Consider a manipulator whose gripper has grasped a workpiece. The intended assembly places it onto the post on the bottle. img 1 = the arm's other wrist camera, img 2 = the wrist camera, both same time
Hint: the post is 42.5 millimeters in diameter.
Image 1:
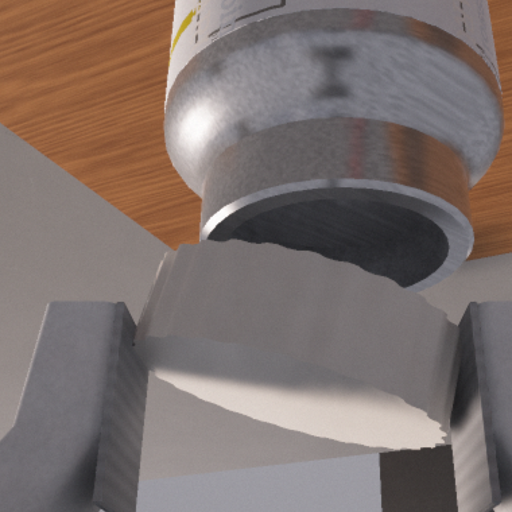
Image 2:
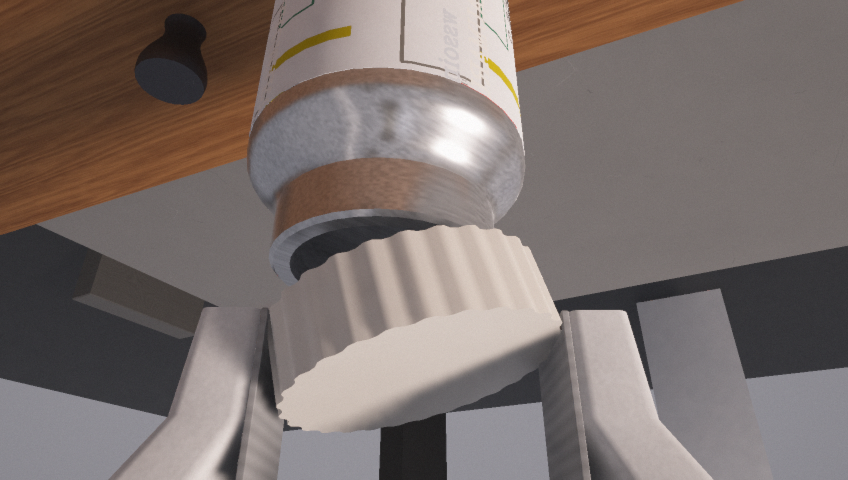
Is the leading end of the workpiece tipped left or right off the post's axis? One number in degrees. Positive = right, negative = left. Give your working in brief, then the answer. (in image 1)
Leading end at (308, 312)
10 mm back along its center line: (291, 373)
If it were straight, that would be at (309, 375)
The difference has a component of 17.9 px left
At about 6.71 px/mm, that's 17.9 / 6.71 = 2.7 mm
Its tail end leans asin(2.7 / 10) = 16° that way, so its leading end points right
=> 16
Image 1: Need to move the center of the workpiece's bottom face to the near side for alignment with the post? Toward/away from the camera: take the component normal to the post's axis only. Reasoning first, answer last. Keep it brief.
Image 1: leading end at (308, 312), post at (335, 255)
Image 2: leading end at (404, 305), post at (383, 272)
Let g be the gap along the axis, d the offset away from image 1's camera, and s the offset to the right in image 1
s ≈ -4.4 mm
In image 1 it looks 8.7 mm out along the axis: 0.9 g + 0.44 d + 0.01 s = 8.7
In image 2 it looks 5.7 mm out along the axis: 0.9 g - 0.43 d + 0.04 s = 5.7
Solving: g = 8.1 mm, d = 3.3 mm
=> Yes
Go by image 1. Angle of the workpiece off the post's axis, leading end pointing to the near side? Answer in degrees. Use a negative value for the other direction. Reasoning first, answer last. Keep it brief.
If it were straight, the workpiece would be seen about 68° from end-on
It's seen about 72° from end-on
Its tail end leans 72 - 68 = 4° to the far side, so its leading end points to the near side
=> 4
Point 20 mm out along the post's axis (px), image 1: (339, 380)
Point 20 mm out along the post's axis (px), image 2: (379, 377)
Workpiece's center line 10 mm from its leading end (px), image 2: (419, 357)
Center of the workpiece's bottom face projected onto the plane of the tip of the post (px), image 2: (405, 264)
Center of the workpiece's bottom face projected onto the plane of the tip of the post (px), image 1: (308, 265)
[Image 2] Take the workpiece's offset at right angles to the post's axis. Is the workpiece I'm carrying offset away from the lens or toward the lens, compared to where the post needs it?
It's offset toward the lens.
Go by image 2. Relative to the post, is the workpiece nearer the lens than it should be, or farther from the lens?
Nearer
